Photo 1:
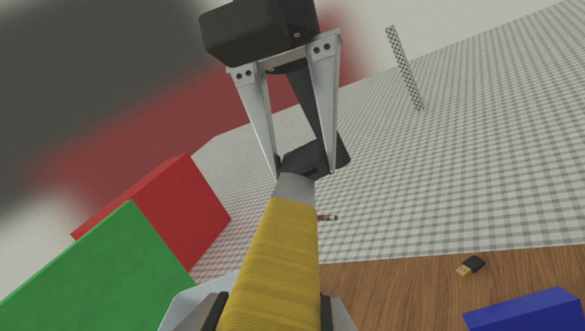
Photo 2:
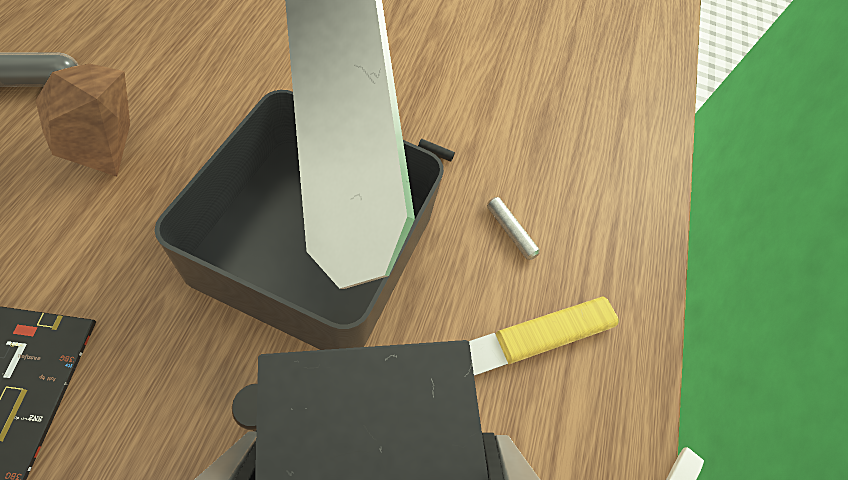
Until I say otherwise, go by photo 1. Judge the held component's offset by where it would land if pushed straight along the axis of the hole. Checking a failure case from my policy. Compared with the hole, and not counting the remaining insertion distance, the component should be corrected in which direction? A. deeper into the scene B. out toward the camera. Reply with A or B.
A
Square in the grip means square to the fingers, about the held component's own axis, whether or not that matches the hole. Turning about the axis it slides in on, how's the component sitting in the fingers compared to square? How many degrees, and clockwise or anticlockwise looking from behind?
14 degrees clockwise
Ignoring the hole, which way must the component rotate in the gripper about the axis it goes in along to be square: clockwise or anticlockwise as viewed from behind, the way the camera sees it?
anticlockwise
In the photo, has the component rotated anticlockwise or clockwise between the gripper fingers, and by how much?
It has rotated 14° clockwise between the fingers.
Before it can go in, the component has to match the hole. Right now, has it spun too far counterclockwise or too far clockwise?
clockwise
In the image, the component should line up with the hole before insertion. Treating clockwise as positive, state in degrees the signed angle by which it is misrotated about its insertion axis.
+42°
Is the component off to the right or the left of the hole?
It's off to the left.
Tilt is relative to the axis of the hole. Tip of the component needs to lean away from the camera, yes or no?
No
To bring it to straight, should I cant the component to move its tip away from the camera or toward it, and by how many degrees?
Tip toward the camera, 7°
